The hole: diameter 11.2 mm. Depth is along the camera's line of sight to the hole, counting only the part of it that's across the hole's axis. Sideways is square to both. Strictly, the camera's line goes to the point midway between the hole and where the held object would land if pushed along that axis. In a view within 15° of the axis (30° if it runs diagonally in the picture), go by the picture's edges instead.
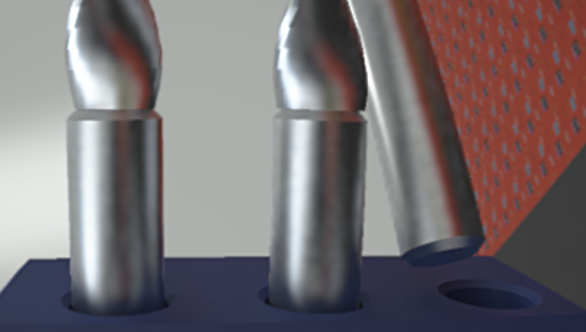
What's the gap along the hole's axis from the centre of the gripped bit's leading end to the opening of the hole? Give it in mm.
4.4 mm

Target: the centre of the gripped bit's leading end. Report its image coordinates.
(445, 257)

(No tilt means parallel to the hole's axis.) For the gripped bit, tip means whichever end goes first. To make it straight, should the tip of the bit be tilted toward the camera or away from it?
The tip should be tilted 24° away from the camera.

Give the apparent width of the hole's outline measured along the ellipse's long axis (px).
91

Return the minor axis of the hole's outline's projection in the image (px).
24

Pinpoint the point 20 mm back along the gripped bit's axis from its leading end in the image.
(406, 101)

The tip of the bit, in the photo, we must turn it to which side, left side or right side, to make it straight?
left

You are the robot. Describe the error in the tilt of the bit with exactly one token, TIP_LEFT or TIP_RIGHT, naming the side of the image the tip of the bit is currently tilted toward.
TIP_RIGHT

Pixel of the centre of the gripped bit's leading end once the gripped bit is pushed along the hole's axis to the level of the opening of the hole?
(441, 294)

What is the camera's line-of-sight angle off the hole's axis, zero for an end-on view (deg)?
75

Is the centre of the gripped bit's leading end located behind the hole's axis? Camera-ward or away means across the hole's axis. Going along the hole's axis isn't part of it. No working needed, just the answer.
No

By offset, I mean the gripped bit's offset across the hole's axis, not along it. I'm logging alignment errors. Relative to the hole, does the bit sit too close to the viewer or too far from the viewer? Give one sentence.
It sits too close to the viewer.

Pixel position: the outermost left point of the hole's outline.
(444, 288)

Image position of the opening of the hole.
(490, 293)
